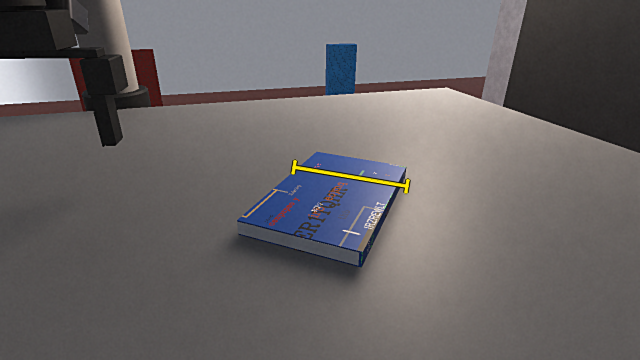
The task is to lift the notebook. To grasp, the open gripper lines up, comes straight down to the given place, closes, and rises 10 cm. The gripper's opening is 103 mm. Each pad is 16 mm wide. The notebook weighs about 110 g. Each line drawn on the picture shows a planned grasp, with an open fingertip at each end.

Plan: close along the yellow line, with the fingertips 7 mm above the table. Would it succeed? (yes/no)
yes
